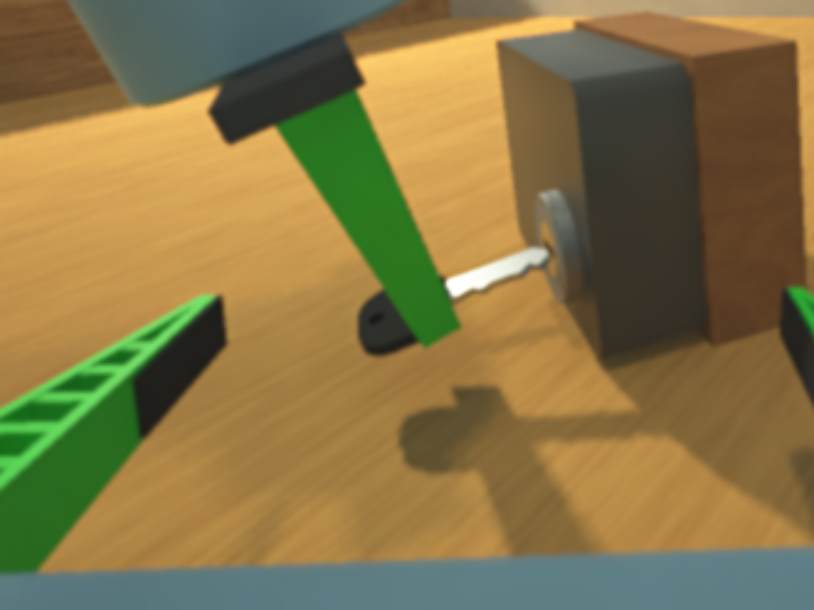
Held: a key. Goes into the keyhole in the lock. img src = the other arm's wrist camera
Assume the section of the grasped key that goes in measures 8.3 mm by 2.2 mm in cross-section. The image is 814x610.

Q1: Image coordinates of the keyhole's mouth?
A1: (548, 248)
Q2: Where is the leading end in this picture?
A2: (548, 255)
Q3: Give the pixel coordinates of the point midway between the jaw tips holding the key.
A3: (432, 309)
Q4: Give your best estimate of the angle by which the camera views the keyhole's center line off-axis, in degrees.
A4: 79 deg
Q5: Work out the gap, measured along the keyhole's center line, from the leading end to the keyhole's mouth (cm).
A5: 0.10 cm
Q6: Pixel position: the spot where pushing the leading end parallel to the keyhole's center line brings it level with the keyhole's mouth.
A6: (551, 254)
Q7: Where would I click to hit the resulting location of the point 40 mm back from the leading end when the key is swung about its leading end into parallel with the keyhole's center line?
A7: (382, 295)
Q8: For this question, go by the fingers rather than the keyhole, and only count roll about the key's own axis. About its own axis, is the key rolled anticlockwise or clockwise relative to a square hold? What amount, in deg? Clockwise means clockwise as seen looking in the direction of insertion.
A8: Hard to tell from this view: somewhere between 19 deg clockwise and 15 deg anticlockwise. I'd look again from closer, or from another side.
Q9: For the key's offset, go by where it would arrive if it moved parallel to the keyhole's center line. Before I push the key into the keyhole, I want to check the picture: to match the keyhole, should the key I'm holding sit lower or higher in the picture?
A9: higher
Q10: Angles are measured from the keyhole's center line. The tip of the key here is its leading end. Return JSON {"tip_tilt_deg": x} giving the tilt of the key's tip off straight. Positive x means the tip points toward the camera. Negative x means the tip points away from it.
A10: {"tip_tilt_deg": 8}
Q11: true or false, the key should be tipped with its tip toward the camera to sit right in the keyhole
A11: false
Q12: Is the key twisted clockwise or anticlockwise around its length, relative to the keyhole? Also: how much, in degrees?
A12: Hard to tell from this view: probably between 22 deg clockwise and 12 deg anticlockwise. A closer look or another angle would help.
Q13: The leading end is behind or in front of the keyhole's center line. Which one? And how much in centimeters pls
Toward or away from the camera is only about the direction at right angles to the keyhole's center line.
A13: Can't tell exactly from this view: probably between 0.50 cm in front and 0.90 cm behind. A closer look or another angle would help.
